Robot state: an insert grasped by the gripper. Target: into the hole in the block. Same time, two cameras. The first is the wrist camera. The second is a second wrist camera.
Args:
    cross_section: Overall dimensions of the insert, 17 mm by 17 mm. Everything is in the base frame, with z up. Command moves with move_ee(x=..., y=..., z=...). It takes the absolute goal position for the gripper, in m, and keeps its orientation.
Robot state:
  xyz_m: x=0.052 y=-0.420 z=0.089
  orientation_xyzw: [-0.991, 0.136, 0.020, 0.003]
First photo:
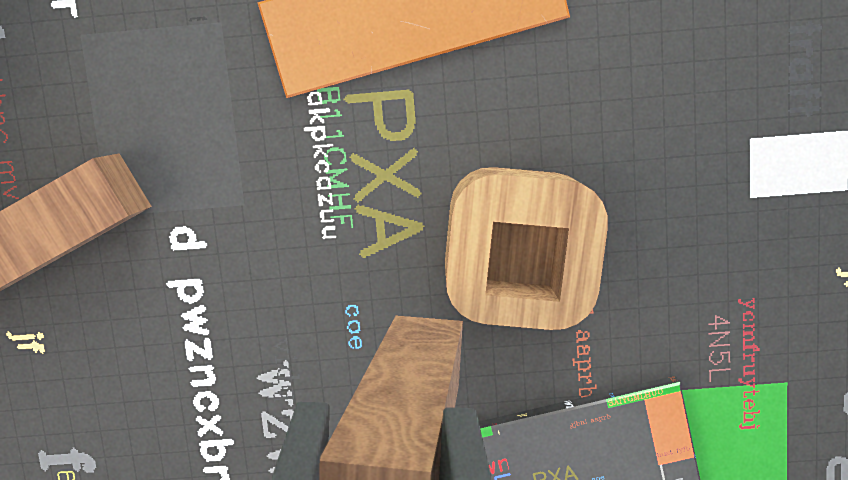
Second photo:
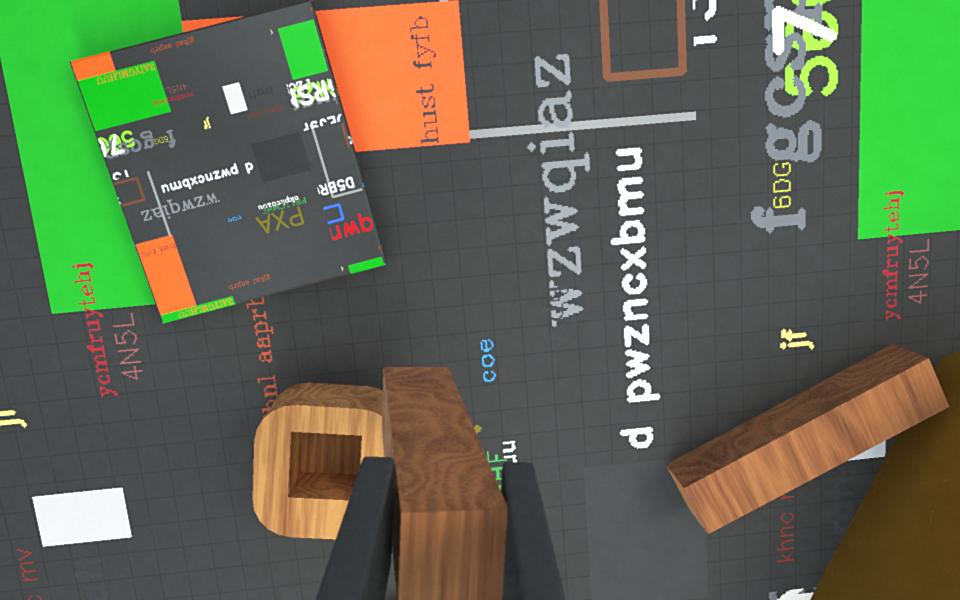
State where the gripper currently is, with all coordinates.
x=0.052 y=-0.420 z=0.089
